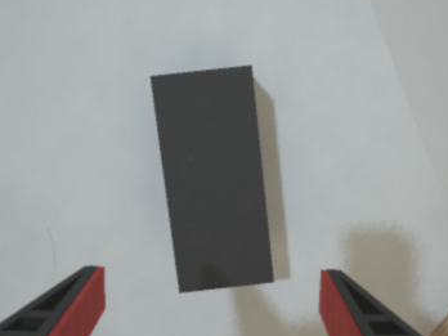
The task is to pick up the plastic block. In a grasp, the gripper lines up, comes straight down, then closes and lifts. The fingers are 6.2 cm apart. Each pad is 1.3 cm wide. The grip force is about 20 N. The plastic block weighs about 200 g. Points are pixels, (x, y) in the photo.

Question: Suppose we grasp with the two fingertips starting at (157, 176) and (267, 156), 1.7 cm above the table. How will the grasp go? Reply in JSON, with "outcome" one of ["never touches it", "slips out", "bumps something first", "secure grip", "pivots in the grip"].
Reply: {"outcome": "secure grip"}
